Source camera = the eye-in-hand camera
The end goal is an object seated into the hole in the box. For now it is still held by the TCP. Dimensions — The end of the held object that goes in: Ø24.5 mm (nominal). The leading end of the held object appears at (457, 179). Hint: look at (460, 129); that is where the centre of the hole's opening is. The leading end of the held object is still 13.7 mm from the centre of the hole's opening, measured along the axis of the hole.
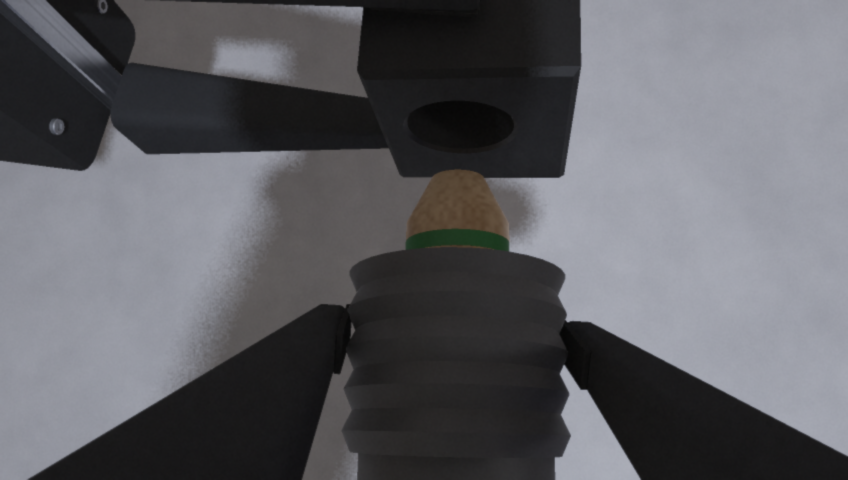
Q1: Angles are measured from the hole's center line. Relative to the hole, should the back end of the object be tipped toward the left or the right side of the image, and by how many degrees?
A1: Toward the left side, 2 degrees

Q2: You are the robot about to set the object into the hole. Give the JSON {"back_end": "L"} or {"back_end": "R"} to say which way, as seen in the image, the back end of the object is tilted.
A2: {"back_end": "R"}

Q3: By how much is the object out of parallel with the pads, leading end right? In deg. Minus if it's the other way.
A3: -2

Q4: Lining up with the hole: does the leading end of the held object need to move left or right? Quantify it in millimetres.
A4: 0.0 mm

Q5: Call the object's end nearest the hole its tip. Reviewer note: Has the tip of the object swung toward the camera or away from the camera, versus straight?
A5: The tip has swung 2° toward the camera.

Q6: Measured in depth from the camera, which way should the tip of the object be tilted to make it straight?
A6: Away from the camera

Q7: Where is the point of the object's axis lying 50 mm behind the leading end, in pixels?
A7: (456, 388)

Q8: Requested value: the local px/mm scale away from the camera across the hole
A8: 1.8

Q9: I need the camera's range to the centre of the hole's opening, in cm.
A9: 17.4 cm

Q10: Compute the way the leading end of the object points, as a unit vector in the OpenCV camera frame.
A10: [0.02, -0.96, 0.27]

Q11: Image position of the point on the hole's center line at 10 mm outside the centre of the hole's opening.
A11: (458, 165)

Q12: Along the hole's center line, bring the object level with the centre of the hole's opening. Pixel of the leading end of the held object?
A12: (460, 129)

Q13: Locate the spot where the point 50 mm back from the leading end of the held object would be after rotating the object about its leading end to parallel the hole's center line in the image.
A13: (448, 387)
